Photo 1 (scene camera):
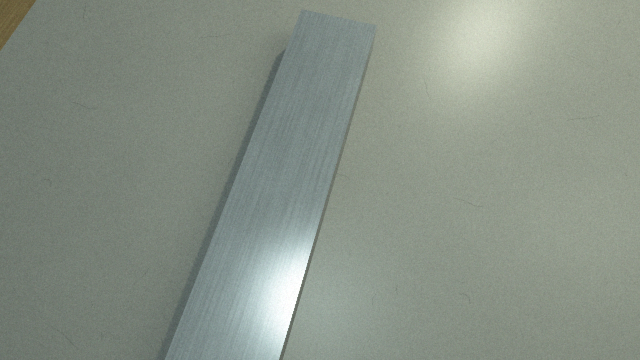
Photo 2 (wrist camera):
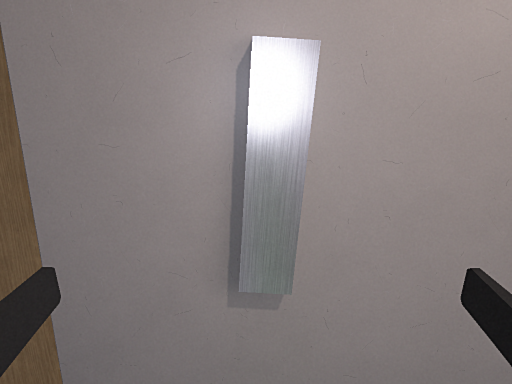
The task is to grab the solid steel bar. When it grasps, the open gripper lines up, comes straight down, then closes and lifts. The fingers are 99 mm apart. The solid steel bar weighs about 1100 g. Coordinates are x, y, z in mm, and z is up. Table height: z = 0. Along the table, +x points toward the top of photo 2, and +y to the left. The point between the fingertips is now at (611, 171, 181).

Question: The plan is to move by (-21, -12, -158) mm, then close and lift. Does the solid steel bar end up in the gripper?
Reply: No

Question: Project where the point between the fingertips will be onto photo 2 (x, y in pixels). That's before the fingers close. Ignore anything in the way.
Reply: (276, 173)

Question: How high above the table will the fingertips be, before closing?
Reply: 23 mm
